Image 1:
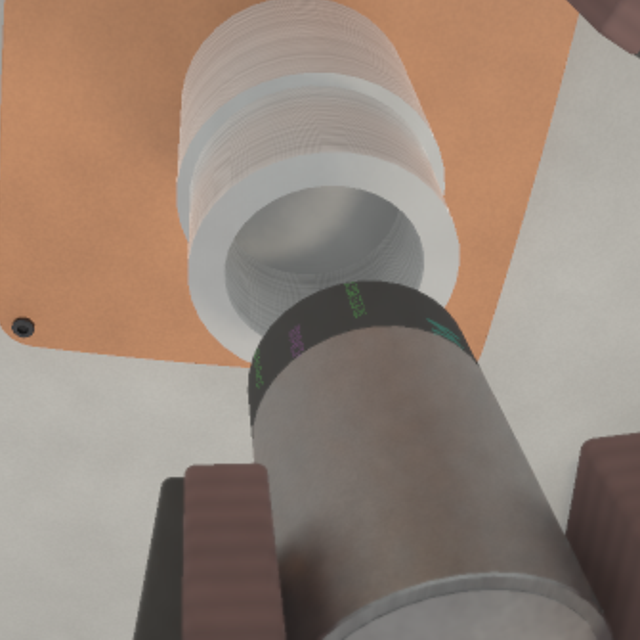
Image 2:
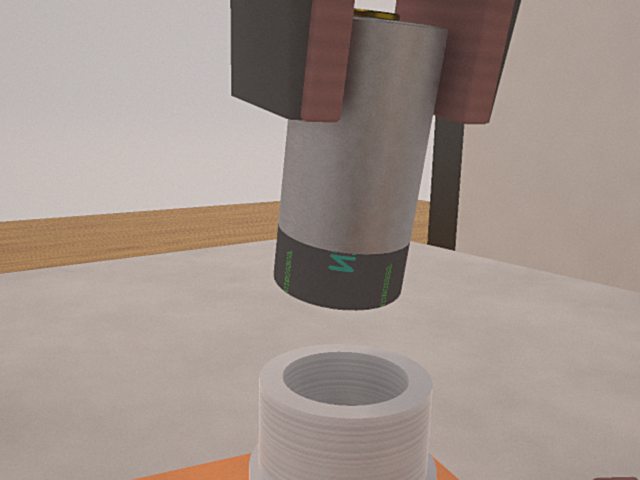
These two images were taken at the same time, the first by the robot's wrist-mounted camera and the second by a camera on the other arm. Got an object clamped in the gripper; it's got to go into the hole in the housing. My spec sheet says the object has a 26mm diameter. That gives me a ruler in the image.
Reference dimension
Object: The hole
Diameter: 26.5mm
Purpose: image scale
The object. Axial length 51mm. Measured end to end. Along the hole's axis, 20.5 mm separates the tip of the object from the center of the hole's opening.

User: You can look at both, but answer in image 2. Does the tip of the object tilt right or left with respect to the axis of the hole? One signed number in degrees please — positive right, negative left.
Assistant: -5.5
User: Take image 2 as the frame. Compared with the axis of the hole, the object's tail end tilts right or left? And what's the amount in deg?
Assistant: Right, 5.5 deg
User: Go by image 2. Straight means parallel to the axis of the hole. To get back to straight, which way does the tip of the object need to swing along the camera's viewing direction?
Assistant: Toward the camera
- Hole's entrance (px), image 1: (325, 272)
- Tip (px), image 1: (360, 380)
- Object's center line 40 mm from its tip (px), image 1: (427, 615)
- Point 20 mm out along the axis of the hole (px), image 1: (341, 371)
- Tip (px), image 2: (337, 281)
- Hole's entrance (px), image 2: (345, 375)
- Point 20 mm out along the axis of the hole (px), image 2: (349, 283)
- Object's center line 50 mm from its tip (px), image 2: (373, 18)
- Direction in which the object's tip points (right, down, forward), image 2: [-0.12, 0.93, 0.35]
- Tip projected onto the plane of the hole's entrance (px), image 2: (334, 376)
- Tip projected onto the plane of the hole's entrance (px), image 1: (340, 279)
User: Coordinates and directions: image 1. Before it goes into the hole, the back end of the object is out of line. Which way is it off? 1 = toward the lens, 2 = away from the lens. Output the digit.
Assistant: 1
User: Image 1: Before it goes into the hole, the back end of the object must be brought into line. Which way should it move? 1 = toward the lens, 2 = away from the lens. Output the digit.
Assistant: 2
